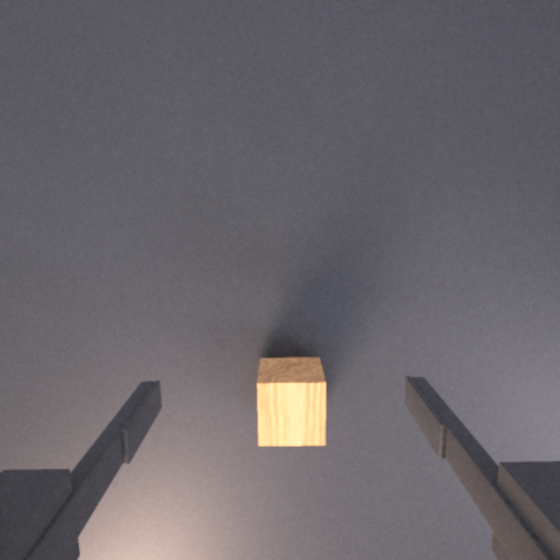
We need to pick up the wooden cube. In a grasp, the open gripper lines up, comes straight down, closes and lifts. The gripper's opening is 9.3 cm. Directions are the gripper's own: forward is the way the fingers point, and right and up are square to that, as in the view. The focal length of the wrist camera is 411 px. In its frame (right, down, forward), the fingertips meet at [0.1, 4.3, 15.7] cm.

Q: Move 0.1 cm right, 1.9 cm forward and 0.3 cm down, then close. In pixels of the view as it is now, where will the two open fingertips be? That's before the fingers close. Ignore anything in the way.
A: [177, 380] and [393, 377]

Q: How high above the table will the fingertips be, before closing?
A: 2.6 cm

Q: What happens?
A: It's held firmly, and lifts cleanly.

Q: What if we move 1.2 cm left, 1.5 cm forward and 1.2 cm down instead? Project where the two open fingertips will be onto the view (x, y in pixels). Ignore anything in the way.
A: [143, 404] and [363, 400]

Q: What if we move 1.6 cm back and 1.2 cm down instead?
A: [150, 445] and [416, 441]

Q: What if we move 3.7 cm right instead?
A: [258, 392] and [502, 388]

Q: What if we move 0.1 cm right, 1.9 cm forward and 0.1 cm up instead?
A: [176, 371] and [394, 367]

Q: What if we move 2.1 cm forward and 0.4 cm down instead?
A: [175, 380] and [388, 376]

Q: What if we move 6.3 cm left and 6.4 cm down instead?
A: [18, 541] and [244, 537]
